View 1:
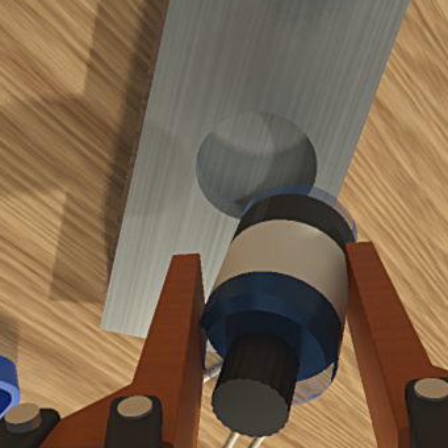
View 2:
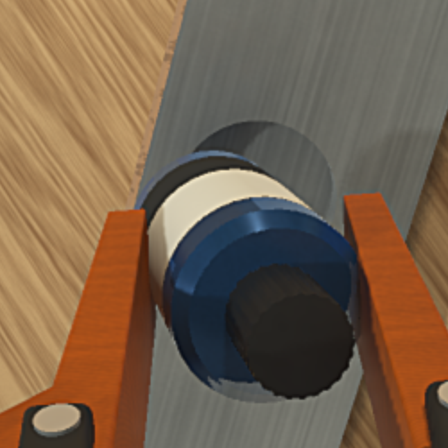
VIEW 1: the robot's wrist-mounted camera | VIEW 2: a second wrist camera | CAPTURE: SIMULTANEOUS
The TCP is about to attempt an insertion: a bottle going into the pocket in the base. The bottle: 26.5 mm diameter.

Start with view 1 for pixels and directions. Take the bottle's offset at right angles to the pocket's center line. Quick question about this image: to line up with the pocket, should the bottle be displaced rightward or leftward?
It should be displaced leftward.
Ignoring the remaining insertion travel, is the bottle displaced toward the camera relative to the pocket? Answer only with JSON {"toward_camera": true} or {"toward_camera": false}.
{"toward_camera": false}
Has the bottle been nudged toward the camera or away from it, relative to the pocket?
Away from it
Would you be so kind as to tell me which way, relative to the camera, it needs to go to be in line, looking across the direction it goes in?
Toward the camera
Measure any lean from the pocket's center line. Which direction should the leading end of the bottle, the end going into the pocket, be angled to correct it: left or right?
left
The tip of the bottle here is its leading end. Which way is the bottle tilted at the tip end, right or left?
Right
